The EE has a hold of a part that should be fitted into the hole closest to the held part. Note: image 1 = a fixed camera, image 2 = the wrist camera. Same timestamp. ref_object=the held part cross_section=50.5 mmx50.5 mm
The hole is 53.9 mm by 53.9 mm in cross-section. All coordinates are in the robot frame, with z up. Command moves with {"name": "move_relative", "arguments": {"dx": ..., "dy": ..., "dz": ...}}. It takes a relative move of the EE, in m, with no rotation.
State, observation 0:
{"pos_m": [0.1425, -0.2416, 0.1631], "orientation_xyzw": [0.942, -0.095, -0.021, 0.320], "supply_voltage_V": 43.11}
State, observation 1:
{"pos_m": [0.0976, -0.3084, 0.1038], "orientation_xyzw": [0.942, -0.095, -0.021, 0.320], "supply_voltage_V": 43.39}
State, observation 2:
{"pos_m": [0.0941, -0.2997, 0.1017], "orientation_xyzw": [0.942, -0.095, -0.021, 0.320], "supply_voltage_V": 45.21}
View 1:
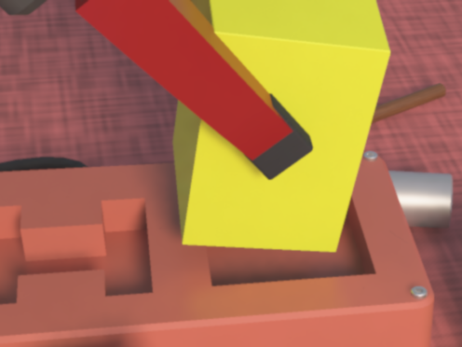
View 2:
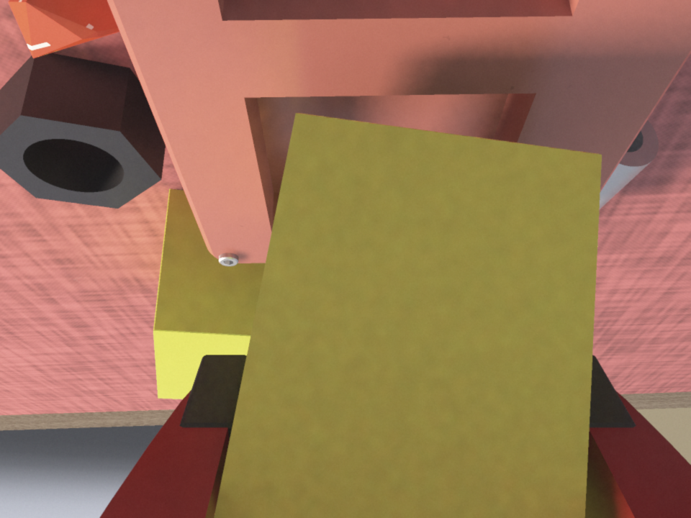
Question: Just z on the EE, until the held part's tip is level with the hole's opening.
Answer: {"name": "move_relative", "arguments": {"dx": 0.0000, "dy": 0.0000, "dz": -0.0104}}
